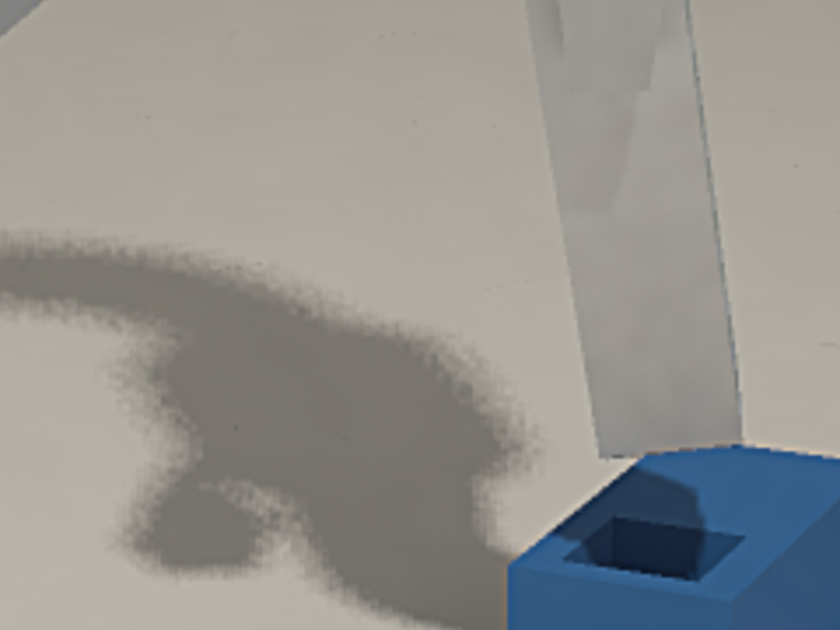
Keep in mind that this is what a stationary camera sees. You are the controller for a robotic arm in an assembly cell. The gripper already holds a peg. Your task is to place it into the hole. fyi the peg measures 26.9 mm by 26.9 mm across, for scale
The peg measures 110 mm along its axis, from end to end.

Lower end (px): (669, 415)
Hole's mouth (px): (654, 548)
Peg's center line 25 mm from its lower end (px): (654, 311)
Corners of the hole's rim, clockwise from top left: (560, 560), (613, 516), (747, 536), (697, 582)
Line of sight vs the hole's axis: 69 degrees
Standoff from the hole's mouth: 27.9 mm
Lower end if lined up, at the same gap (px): (657, 415)
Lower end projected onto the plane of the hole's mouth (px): (666, 549)
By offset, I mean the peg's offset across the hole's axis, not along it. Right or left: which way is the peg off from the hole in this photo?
It's off to the right.
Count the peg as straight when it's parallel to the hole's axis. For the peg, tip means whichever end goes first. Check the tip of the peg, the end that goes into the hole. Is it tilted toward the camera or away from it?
Away from it
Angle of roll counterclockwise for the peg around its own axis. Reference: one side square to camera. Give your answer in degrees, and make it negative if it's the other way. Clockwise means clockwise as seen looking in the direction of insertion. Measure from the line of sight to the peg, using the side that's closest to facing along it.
-3
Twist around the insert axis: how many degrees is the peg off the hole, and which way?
21°, counterclockwise
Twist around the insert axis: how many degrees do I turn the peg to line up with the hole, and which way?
21°, clockwise
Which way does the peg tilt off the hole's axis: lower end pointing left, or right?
Right
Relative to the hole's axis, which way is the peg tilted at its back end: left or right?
Left
